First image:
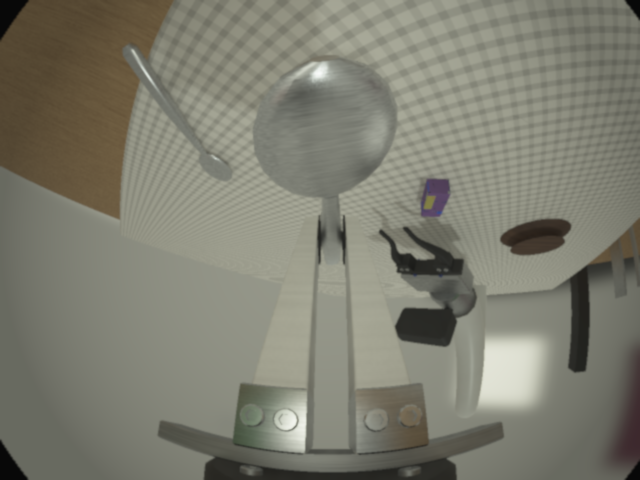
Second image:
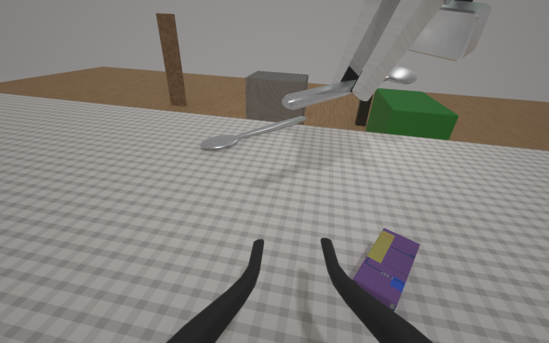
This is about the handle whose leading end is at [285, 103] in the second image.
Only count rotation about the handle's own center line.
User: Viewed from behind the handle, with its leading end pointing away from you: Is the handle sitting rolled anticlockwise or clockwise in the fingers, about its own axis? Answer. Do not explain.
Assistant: anticlockwise
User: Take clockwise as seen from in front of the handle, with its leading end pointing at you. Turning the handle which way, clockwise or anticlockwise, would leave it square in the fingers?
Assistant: anticlockwise
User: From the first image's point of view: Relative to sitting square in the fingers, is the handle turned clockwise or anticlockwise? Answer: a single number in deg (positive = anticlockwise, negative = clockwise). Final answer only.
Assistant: 13
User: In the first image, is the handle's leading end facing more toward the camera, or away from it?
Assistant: away
